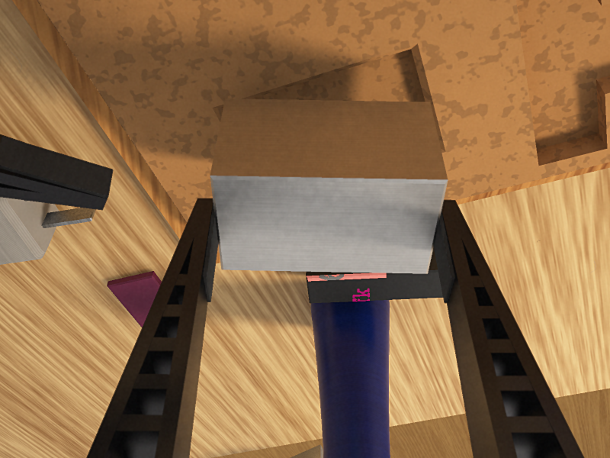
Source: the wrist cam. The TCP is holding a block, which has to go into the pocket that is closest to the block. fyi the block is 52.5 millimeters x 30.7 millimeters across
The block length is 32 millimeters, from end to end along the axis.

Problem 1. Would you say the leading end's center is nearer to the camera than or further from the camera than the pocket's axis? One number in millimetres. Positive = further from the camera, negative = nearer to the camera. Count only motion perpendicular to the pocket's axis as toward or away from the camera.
-1.6
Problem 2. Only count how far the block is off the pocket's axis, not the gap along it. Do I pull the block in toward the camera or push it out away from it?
Push it out away from the camera, 1.6 mm.
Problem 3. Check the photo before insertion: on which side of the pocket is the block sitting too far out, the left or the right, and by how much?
The left, 1.9 mm
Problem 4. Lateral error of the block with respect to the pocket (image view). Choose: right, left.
Left
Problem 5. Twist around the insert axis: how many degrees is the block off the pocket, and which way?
21°, clockwise
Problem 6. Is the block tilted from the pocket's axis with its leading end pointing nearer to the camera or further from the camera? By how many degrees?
0°
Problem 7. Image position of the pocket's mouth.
(332, 130)
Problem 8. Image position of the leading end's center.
(325, 147)
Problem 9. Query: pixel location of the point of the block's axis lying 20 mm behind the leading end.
(326, 195)
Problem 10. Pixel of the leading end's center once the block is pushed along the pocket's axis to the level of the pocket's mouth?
(325, 125)
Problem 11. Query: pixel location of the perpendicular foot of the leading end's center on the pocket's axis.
(332, 152)
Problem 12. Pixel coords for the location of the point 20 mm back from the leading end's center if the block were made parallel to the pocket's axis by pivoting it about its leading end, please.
(326, 195)
